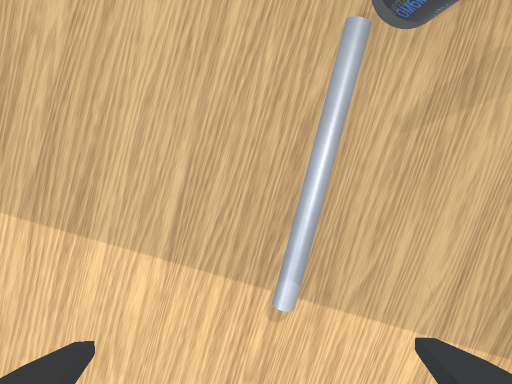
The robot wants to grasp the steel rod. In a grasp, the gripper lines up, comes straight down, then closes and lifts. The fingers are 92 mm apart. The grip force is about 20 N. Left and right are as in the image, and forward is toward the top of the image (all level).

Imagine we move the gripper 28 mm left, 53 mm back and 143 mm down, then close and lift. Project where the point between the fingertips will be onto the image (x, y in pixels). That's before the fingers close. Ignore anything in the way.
(214, 302)

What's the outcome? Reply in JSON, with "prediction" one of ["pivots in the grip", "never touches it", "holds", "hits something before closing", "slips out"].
{"prediction": "hits something before closing"}
